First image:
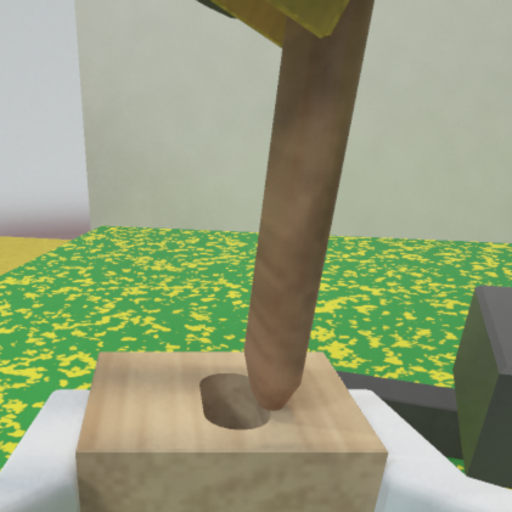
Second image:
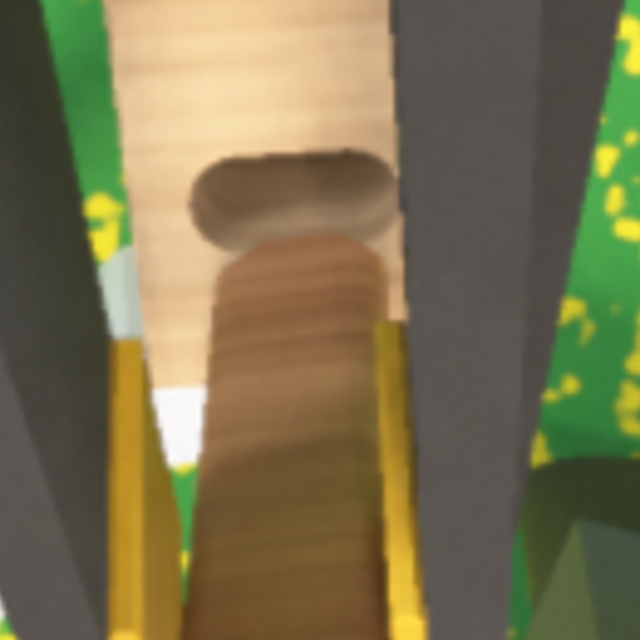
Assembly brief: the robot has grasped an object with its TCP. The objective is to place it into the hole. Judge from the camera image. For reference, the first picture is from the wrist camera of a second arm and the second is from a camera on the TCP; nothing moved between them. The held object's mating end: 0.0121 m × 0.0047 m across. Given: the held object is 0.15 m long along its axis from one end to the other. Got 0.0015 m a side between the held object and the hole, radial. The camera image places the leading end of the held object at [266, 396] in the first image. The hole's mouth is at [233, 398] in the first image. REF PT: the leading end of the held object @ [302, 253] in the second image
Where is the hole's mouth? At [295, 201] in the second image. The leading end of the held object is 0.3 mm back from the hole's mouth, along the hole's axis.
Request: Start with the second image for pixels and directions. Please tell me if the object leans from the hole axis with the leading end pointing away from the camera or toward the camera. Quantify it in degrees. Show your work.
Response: If it were straight, the object would be seen about 27° from end-on
It's seen about 29° from end-on
Its rear end leans 29 - 27 = 2° away from the camera, so its leading end points toward the camera
=> 2° toward

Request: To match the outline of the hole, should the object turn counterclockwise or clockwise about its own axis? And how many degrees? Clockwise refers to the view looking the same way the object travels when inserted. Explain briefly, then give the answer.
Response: Across its leading end, its midline runs from [252, 260] to [352, 246]
Matched to the hole, that would run from [251, 256] to [353, 251]
So it's rolled about 5° counterclockwise
=> 5° clockwise

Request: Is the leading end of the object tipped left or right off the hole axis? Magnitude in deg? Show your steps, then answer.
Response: Leading end at [302, 253]
30 mm back along its center line: [292, 494]
If it were straight, that would be at [301, 477]
The difference has a component of 9.4 px left
At about 16.47 px/mm, that's 9.4 / 16.47 = 0.6 mm
Its rear end leans asin(0.6 / 30) = 1° that way, so its leading end points right
=> 1° right

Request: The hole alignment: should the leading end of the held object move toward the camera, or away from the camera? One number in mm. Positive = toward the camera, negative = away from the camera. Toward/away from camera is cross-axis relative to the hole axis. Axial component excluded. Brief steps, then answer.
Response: The second image: leading end at [302, 253], hole at [295, 201]
The first image: leading end at [266, 396], hole at [233, 398]
Let g be the gap along the axis, d the offset away from the second image's camera, and s the offset to the right in the second image
s ≈ 0.5 mm
In the second image it looks 3.7 mm out along the axis: 0.43 g + 0.9 d = 3.7
In the first image it looks 0.6 mm out along the axis: 0.9 g + 0.03 d + 0.44 s = 0.6
Solving: g = 0.3 mm, d = 4.0 mm
=> 4.0

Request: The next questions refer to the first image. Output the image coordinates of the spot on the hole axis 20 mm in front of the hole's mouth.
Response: [246, 221]

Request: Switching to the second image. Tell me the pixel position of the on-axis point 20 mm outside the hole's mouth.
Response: [294, 339]

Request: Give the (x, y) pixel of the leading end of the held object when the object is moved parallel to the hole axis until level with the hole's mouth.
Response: [302, 251]

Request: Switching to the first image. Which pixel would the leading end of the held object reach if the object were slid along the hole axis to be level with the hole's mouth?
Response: [265, 398]
